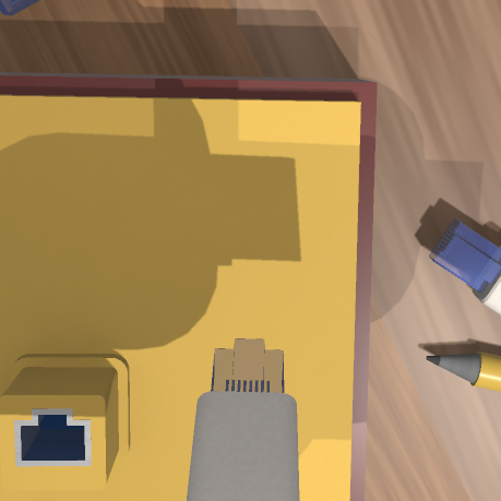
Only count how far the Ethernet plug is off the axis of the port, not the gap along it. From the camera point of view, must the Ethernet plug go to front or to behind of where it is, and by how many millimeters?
To behind, 32 mm

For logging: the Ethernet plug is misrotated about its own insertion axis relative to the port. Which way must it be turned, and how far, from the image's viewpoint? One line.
counterclockwise 2 degrees

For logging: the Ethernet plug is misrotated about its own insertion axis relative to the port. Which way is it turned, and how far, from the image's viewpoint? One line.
clockwise 2 degrees

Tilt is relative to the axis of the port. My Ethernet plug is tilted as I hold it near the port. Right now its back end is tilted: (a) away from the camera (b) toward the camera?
a

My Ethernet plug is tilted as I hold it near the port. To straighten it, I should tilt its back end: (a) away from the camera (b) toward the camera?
b

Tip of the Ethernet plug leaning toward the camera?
Yes

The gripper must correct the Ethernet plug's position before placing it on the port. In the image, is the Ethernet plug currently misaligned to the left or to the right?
To the right
